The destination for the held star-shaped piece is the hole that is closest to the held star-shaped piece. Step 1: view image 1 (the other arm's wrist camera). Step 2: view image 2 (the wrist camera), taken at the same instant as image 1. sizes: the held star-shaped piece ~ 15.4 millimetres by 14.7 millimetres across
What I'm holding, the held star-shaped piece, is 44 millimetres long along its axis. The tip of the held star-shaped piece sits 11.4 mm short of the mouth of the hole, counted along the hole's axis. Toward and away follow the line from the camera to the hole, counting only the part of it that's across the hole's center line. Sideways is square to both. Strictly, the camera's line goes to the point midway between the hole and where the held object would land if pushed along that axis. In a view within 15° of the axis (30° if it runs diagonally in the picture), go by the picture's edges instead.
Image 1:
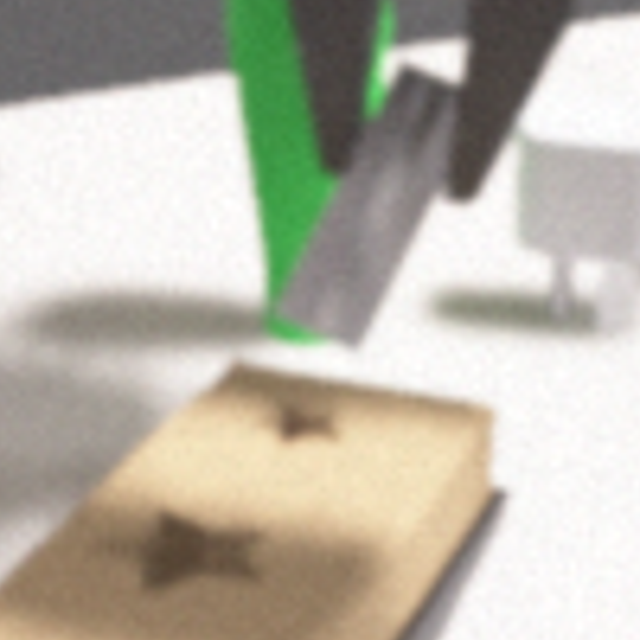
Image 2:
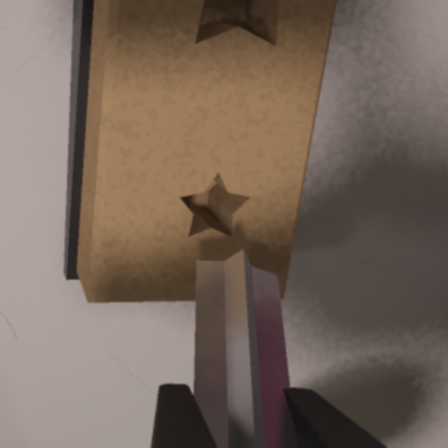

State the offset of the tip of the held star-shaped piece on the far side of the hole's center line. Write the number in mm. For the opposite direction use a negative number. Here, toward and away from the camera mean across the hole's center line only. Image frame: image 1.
9.5
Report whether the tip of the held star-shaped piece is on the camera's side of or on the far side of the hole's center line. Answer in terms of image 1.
far side
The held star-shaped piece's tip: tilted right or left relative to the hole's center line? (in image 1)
left
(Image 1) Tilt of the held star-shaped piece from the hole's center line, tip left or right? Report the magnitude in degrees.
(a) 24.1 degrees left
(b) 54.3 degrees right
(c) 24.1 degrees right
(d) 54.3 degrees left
a
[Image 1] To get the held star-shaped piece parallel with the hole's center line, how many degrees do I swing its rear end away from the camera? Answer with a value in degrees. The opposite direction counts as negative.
-17.1
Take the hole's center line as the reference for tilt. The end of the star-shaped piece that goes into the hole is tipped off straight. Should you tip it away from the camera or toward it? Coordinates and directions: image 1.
away
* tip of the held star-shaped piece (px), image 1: (318, 335)
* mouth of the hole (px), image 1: (299, 426)
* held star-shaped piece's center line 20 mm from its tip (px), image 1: (376, 220)
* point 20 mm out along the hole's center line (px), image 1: (304, 303)
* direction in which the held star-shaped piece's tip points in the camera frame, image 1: [-0.45, 0.89, 0.05]
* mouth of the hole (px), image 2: (213, 208)
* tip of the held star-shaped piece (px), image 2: (233, 275)
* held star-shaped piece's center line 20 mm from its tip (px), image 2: (237, 365)
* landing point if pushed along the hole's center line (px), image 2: (211, 249)
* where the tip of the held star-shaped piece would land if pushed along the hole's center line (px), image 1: (315, 403)
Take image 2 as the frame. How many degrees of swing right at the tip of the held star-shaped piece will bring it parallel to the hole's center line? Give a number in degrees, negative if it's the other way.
-29.0
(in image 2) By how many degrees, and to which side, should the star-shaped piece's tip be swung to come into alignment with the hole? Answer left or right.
29.0 degrees, left
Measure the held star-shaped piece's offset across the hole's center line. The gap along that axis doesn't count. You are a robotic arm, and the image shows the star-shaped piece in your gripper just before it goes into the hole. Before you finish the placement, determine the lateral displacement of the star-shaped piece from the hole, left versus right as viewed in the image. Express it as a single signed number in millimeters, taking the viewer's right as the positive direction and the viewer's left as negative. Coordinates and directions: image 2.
-6.4 mm
